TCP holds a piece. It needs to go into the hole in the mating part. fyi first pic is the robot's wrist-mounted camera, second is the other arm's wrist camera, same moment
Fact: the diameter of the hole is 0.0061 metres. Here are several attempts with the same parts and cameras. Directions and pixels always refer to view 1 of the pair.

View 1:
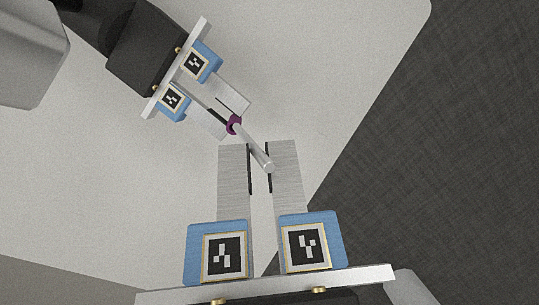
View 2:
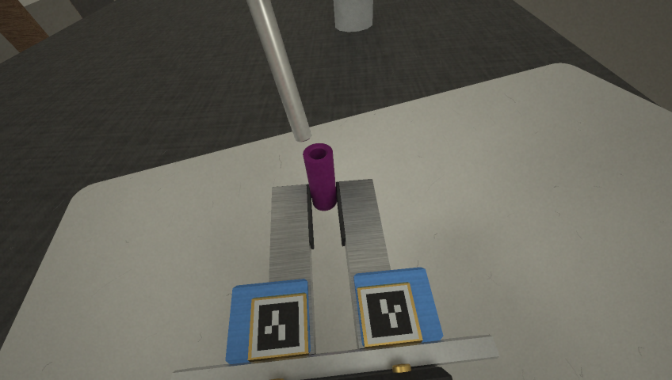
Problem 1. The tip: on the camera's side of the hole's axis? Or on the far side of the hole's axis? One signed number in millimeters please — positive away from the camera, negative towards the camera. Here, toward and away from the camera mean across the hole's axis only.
-3.6

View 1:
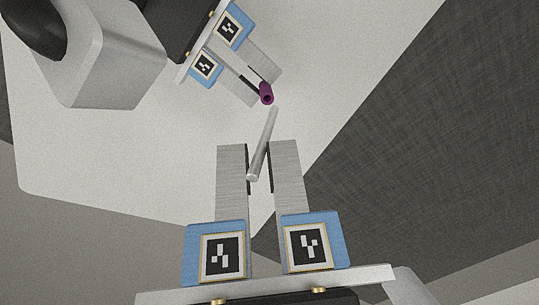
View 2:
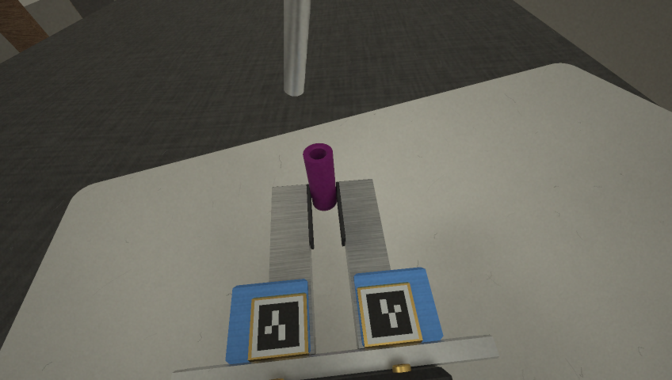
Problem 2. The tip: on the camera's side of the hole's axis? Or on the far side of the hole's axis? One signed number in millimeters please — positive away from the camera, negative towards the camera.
-2.3
